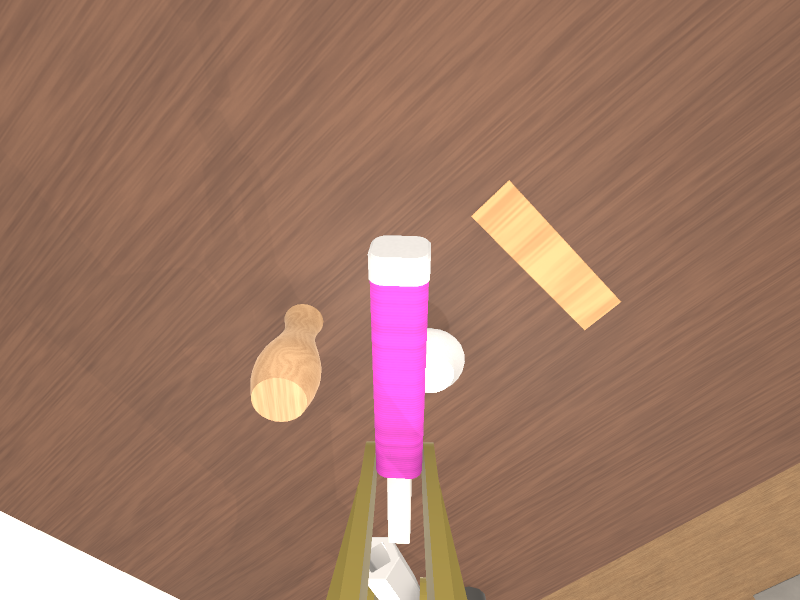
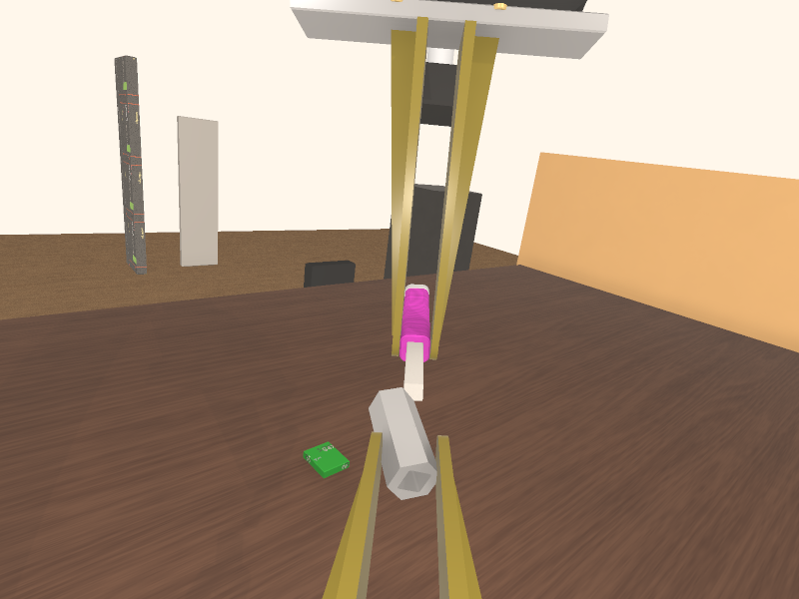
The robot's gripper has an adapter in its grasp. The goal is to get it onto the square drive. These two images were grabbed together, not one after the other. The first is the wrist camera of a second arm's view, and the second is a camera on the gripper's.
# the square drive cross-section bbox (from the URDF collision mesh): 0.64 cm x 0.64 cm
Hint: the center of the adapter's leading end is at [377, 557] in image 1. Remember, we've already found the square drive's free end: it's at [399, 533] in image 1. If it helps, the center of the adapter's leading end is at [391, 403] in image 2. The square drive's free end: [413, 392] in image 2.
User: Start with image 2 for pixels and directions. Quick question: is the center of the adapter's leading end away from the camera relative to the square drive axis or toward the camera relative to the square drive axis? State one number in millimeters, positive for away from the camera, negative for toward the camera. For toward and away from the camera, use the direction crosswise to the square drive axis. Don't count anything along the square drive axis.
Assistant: -1.5
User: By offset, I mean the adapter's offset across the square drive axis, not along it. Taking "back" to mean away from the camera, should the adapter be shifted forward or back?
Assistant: back
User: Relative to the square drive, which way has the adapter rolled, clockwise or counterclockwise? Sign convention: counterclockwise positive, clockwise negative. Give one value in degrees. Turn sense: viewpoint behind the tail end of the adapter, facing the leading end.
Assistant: -26
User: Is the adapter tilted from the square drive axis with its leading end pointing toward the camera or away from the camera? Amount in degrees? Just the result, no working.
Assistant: Toward, 8 degrees
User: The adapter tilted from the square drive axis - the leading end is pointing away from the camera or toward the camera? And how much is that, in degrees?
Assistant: Toward, 8 degrees
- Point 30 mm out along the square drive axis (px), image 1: [399, 589]
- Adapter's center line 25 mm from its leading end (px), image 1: [399, 589]
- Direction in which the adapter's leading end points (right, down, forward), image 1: [-0.27, -0.77, -0.58]
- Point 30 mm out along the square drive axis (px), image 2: [411, 453]
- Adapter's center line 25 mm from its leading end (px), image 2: [410, 468]
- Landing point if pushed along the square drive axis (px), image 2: [393, 386]
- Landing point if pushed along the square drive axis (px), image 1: [376, 537]
